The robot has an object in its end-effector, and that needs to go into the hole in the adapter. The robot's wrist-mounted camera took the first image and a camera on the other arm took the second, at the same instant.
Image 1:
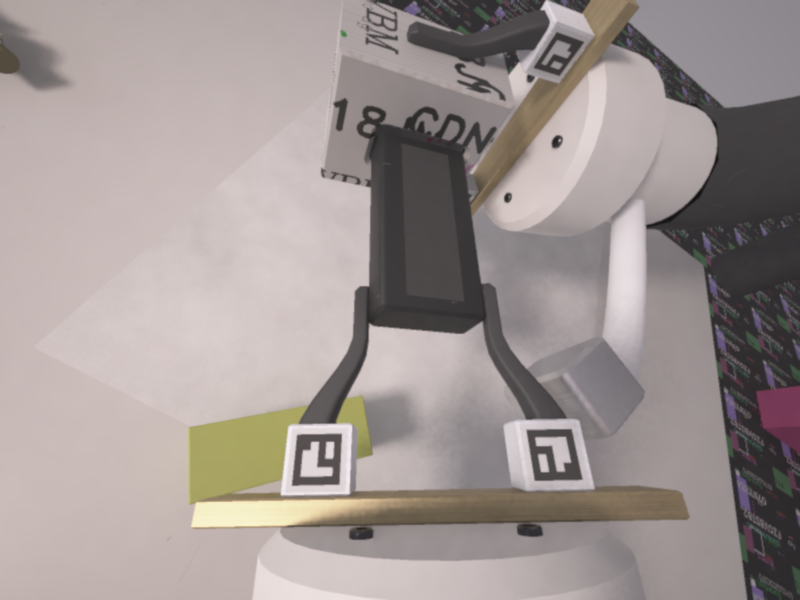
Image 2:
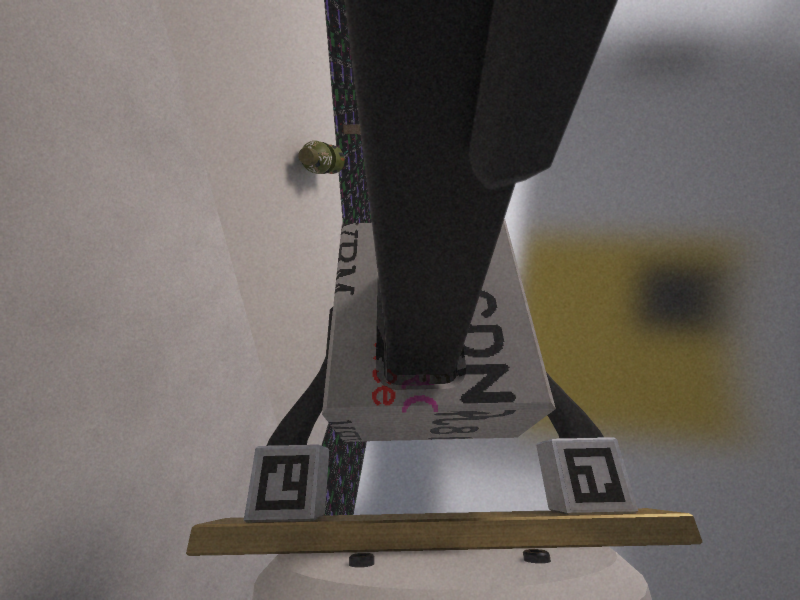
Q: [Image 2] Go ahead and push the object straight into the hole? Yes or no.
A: Yes. It's lined up and straight, so guide it straight in.
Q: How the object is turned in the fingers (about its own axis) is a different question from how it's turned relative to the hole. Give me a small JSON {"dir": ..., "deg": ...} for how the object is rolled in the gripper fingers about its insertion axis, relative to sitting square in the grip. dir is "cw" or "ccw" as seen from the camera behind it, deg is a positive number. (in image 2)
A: {"dir": "cw", "deg": 19}
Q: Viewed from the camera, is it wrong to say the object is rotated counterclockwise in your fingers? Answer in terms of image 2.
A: Yes
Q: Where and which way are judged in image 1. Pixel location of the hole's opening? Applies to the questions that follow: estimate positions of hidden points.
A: (417, 157)
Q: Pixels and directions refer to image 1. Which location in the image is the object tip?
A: (416, 156)
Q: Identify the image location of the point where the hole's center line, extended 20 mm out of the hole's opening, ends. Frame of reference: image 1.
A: (419, 195)
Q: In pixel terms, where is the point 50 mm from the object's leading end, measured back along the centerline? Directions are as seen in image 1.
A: (423, 262)
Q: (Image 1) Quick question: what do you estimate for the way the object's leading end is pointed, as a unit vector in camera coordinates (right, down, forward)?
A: [-0.02, -0.91, 0.42]
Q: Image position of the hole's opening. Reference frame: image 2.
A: (417, 314)
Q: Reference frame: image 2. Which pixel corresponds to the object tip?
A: (419, 313)
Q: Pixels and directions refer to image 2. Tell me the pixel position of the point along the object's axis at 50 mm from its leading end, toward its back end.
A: (429, 139)
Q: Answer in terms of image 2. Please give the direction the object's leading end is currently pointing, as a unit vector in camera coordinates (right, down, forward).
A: [0.02, 0.54, 0.84]
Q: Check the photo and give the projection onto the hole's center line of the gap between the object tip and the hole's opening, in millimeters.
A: 0 mm
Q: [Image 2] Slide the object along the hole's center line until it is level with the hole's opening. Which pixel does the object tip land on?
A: (419, 313)
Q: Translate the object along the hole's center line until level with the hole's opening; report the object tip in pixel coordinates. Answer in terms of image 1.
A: (416, 156)
